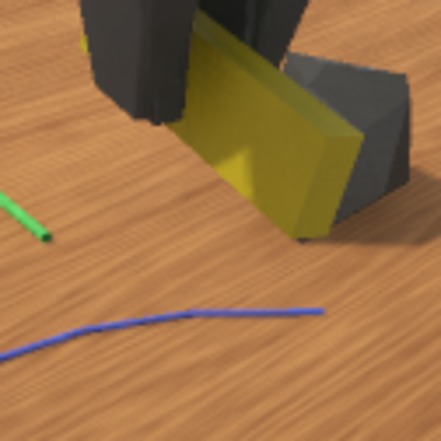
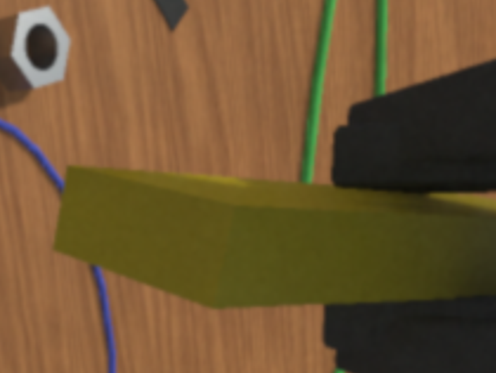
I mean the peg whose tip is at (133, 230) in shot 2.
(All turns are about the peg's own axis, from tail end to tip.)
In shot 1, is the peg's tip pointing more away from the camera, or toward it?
Toward

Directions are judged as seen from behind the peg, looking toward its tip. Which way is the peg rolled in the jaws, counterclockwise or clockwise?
Counterclockwise

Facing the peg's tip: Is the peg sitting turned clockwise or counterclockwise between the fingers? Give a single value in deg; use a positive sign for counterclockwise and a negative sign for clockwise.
-12

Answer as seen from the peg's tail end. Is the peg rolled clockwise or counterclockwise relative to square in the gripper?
Counterclockwise
